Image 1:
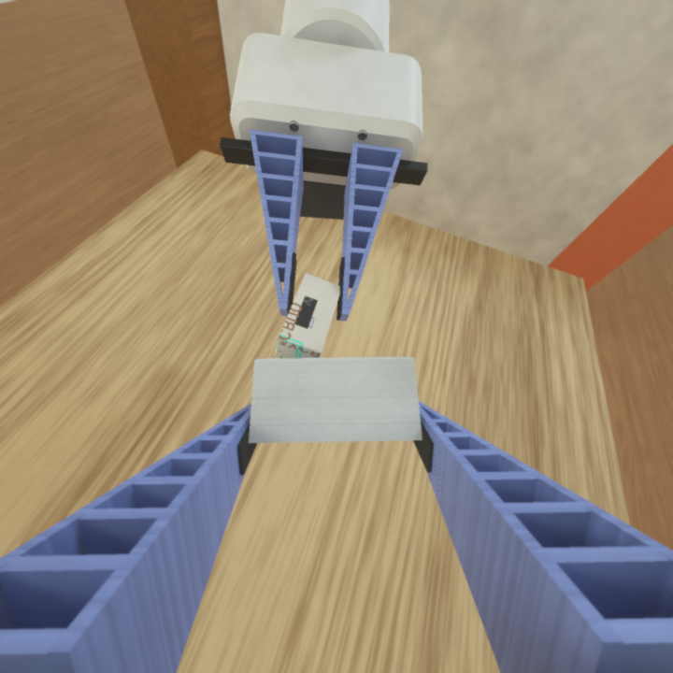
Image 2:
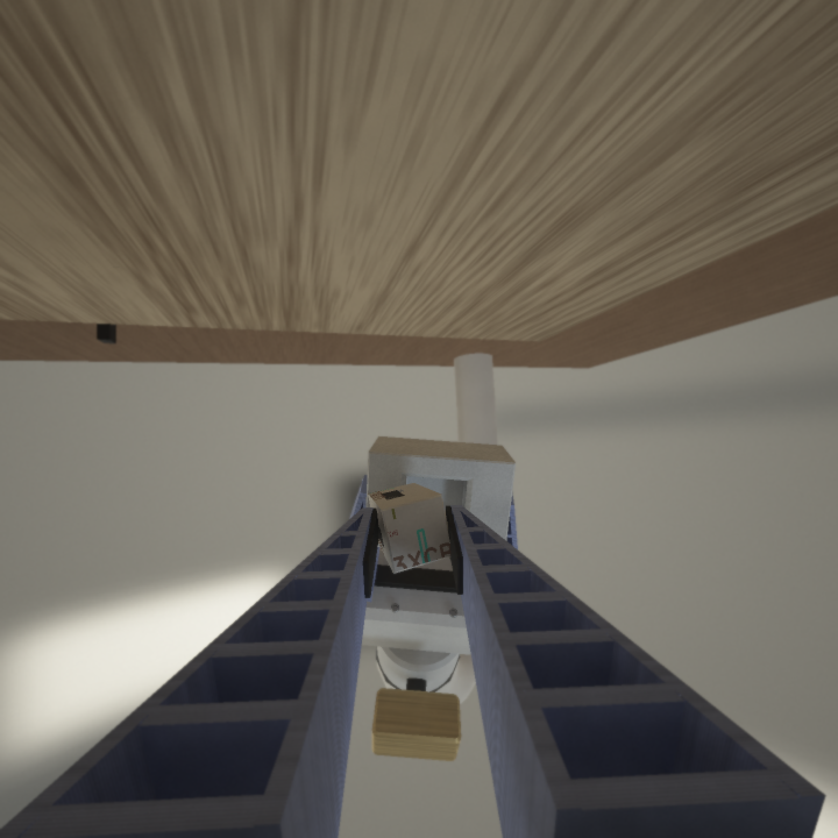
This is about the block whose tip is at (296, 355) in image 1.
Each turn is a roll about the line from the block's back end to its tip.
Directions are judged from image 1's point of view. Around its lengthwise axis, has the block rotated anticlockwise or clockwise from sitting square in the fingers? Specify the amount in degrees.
10° clockwise

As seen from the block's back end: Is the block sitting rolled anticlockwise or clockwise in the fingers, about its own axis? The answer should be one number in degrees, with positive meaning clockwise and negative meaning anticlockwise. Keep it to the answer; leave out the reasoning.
-10

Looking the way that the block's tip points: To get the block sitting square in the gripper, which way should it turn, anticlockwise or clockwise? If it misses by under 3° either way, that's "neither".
clockwise

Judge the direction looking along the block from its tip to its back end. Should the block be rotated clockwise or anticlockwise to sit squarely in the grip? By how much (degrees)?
10° anticlockwise
